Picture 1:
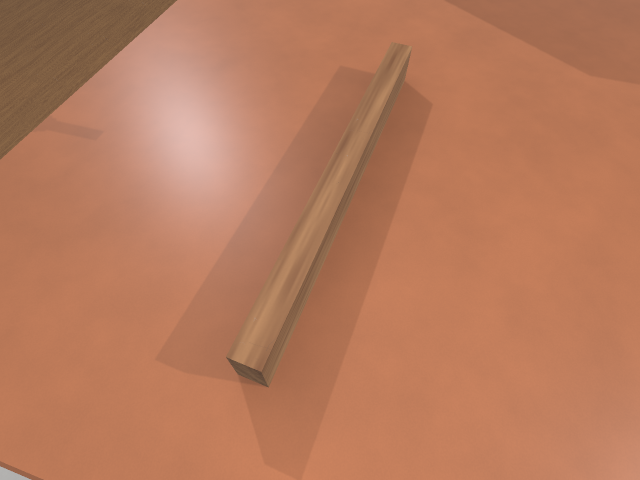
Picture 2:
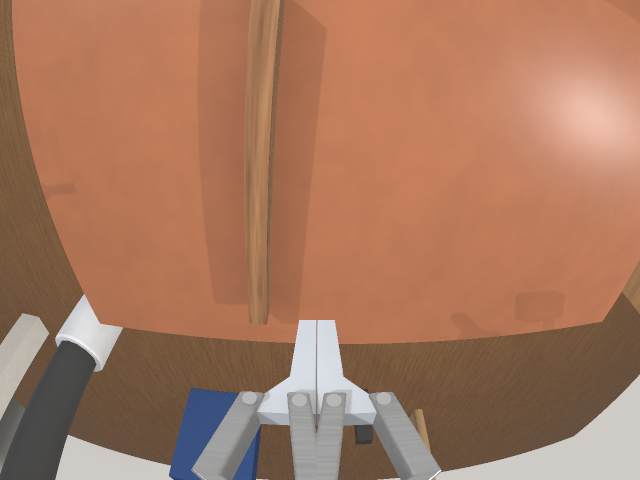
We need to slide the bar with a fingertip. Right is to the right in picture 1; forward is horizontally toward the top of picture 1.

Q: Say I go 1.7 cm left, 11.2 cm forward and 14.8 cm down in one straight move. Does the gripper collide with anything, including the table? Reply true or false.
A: true
